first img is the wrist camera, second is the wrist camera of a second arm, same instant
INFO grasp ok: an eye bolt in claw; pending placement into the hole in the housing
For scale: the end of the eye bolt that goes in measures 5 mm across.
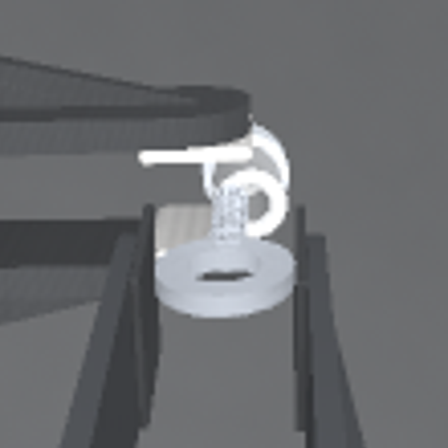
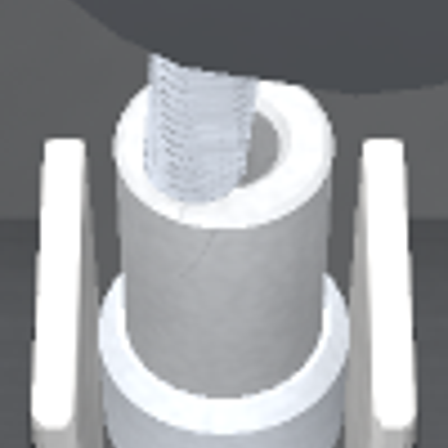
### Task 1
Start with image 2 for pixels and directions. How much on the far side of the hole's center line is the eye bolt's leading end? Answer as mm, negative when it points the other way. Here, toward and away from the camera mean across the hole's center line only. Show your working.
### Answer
Image 2: leading end at [193, 163], hole at [224, 137]
Image 1: leading end at [231, 199], hole at [251, 205]
Let g be the gap along the axis, d the offset away from image 2's camera, and s the offset to the right in image 2
s ≈ -1.5 mm
In image 2 it looks -1.2 mm out along the axis: 0.66 g + 0.75 d + 0.01 s = -1.2
In image 1 it looks -2.6 mm across the axis (right is positive): 1.0 d - 0.1 s = -2.6
Solving: g = 1.3 mm, d = -2.8 mm
Answer: -2.8
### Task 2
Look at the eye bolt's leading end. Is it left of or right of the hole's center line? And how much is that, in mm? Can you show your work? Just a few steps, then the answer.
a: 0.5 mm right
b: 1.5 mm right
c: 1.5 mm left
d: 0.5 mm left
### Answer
Leading end at [193, 163], hole at [224, 137]
Gap along the axis ≈ 1.4 mm
Pushed straight in, it lands at [194, 182]
Its miss has a component of 30.1 px left
Scale that way ≈ 20.6 px/mm
Offset = 30.1 / 20.6 = 1.5 mm
Answer: c
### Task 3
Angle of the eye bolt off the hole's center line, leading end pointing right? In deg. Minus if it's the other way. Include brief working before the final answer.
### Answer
Leading end at [193, 163]
10 mm back along its center line: [210, 29]
If it were straight, that would be at [191, 16]
The difference has a component of 18.6 px right
At about 22.74 px/mm, that's 18.6 / 22.74 = 0.8 mm
Its tail end leans asin(0.8 / 10) = 5° that way, so its leading end points left
Answer: -5
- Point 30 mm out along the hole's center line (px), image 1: [263, 277]
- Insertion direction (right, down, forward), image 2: [0.00, 0.56, 0.83]
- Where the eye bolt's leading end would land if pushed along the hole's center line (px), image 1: [231, 197]
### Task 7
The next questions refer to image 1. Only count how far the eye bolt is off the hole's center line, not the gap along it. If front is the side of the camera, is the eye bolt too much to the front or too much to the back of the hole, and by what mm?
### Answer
Too much to the front, 1.7 mm.
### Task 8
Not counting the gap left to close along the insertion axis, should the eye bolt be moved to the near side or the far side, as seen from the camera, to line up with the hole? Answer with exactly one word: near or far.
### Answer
far
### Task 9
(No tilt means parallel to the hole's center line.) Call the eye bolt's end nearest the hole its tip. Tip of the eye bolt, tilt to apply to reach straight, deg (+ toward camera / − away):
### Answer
-4°
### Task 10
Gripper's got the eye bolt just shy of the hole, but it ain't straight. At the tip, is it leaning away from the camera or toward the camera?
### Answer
Toward
